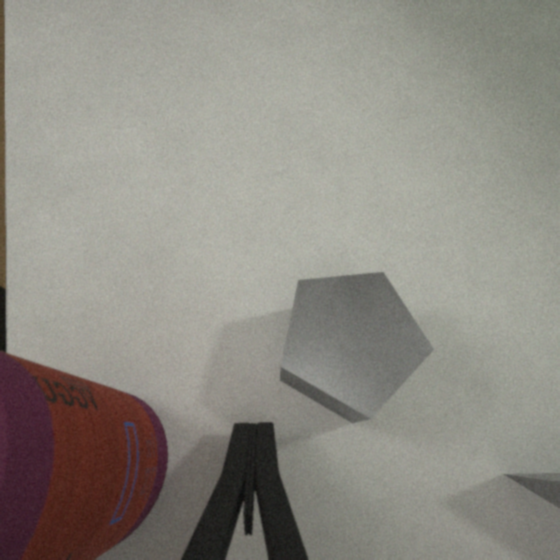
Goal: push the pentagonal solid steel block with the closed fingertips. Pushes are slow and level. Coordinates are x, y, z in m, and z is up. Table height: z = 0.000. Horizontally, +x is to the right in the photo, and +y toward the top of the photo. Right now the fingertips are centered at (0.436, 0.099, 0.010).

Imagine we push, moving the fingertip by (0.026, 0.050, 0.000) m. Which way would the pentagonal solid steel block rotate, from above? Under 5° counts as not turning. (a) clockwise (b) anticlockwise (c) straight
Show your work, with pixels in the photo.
The push goes from (253, 431) to (309, 323).
In the photo, it goes mostly up.
The center of mass is at (345, 344). Projected to the push's height, it's at (342, 348).
The push's line passes left of the center of mass.
Pushing up, left of the center of mass, turns it clockwise.
Answer: a
